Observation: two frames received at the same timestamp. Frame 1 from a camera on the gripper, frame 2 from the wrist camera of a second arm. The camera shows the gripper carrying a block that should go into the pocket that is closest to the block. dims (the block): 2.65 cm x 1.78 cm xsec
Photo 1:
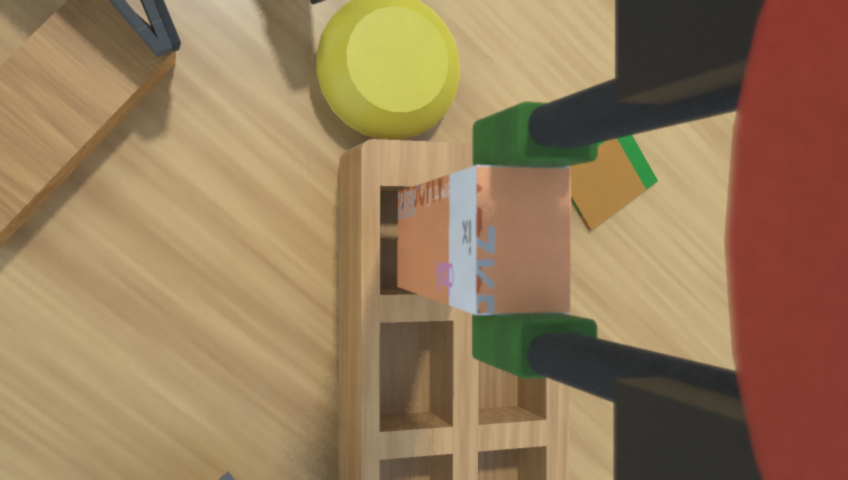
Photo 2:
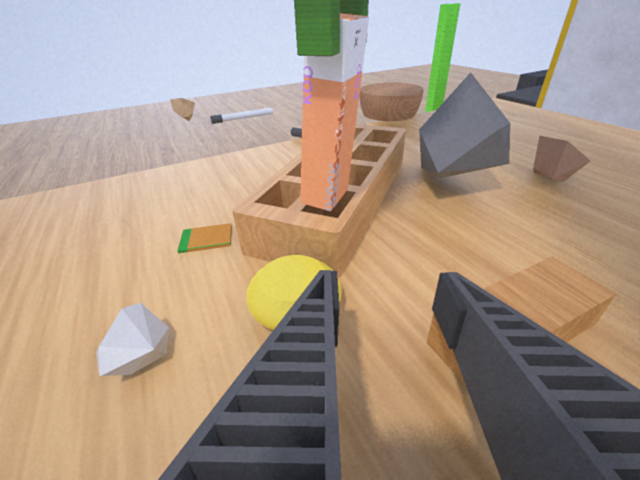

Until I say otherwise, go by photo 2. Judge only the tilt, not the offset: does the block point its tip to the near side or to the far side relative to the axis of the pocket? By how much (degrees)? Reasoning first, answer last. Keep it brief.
Tip at [325, 195]
50 mm back along its center line: [332, 103]
If it were straight, that would be at [321, 101]
The difference has a component of 1.1 px to the near side
At about 0.53 px/mm, that's 1.1 / 0.53 = 2.1 mm
Its tail end leans asin(2.1 / 50) = 2° that way, so its tip points to the far side
Final answer: Far side, 2 deg
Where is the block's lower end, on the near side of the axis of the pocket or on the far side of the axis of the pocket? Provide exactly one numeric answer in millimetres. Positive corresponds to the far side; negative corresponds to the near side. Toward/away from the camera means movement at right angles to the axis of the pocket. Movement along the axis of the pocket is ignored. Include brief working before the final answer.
Photo 2: tip at [325, 195], pocket at [329, 201]
Photo 1: tip at [428, 239], pocket at [417, 240]
Let g be the gap along the axis, d the offset away from photo 2's camera, and s the offset to the right in photo 2
s ≈ -2.4 mm
In photo 2 it looks 3.0 mm out along the axis: 0.87 g + 0.49 d = 3.0
In photo 1 it looks -0.3 mm across the axis (down is positive): 0.92 d + 0.39 s = -0.3
Solving: g = 3.1 mm, d = 0.7 mm
Final answer: 0.7
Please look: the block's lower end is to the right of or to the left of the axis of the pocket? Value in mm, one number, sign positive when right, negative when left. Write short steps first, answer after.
Tip at [325, 195], pocket at [329, 201]
Gap along the axis ≈ 3.1 mm
Pushed straight in, it lands at [325, 200]
Its miss has a component of 4.2 px left
Scale that way ≈ 1.77 px/mm
Offset = 4.2 / 1.77 = 2.4 mm
Final answer: -2.4
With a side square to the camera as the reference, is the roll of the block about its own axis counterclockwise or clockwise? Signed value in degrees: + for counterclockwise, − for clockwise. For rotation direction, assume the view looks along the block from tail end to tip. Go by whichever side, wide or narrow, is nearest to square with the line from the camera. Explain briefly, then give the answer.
Across its tip, its midline runs from [310, 192] to [339, 199]
Square to the camera, that would run from [309, 194] to [340, 197]
So it's rolled about 20° clockwise
Final answer: -20
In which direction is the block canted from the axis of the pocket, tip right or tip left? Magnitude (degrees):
Left, 6 deg
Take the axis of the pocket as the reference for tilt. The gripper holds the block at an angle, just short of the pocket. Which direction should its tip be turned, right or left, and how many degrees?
Right, 6 degrees
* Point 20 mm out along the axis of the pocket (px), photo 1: [439, 240]
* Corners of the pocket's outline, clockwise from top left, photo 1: [380, 185], [453, 187], [453, 293], [379, 295]
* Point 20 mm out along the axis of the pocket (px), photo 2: [328, 168]
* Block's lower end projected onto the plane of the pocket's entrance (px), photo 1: [425, 239]
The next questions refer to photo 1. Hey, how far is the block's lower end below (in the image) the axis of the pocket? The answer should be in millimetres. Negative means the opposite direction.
-0.3
